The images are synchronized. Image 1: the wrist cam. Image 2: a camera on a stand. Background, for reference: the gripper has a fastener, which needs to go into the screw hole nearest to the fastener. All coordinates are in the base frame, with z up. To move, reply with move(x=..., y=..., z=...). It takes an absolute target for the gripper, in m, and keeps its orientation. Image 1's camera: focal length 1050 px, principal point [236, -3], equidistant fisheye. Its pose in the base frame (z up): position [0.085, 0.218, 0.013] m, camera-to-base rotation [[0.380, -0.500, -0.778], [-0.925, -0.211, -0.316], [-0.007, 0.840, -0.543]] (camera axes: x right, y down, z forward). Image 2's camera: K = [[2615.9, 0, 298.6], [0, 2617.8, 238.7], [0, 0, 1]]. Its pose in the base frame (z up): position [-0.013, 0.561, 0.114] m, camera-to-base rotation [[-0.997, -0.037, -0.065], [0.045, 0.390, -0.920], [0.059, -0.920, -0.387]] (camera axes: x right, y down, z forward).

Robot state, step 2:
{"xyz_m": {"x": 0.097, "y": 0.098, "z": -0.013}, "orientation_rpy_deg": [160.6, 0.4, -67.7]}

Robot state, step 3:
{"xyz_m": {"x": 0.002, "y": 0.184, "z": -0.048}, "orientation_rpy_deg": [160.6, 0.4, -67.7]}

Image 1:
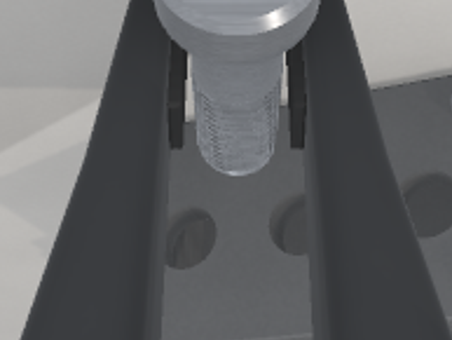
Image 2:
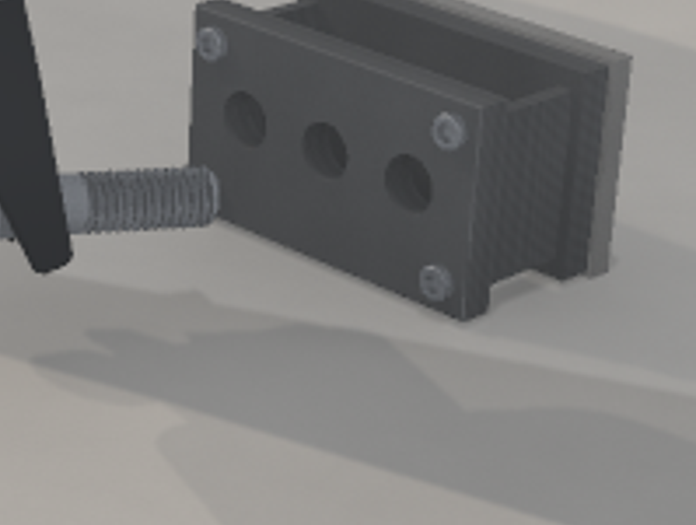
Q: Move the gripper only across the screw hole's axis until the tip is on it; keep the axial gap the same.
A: move(x=0.002, y=0.184, z=-0.047)
